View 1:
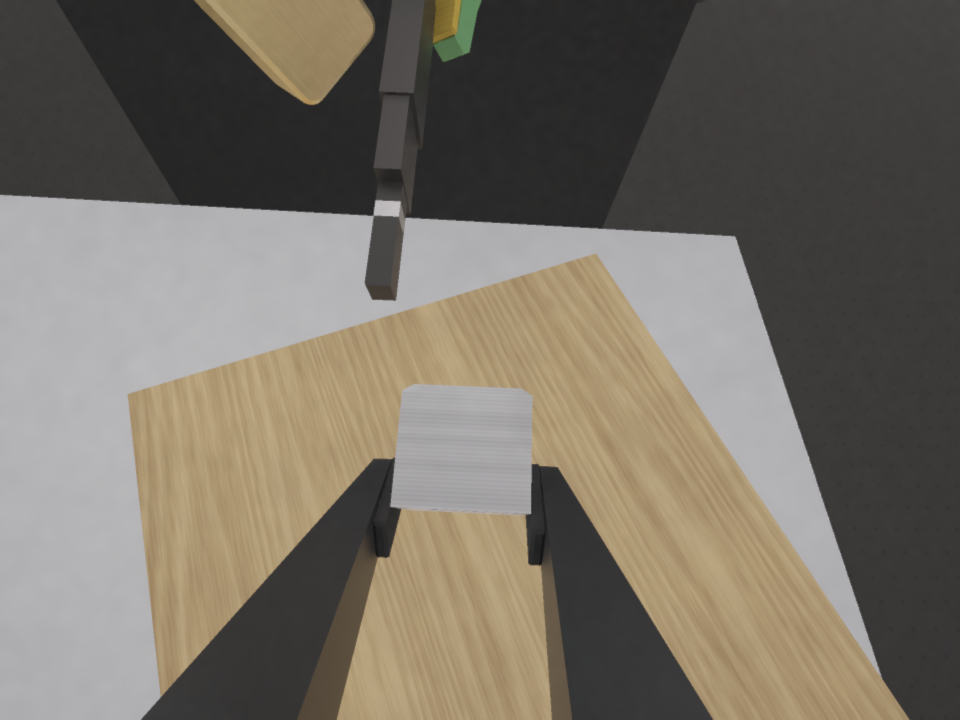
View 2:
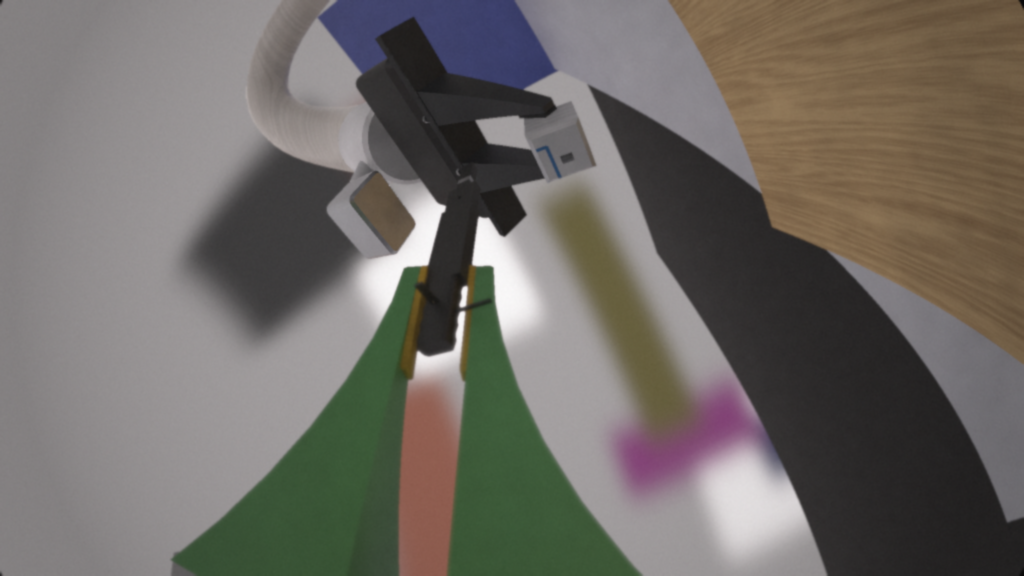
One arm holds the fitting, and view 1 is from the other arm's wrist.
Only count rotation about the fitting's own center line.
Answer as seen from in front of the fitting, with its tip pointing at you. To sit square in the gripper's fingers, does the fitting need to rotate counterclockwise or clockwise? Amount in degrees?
26 degrees counterclockwise
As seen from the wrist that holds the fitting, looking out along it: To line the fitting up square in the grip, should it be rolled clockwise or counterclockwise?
clockwise
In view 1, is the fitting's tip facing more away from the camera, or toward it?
toward
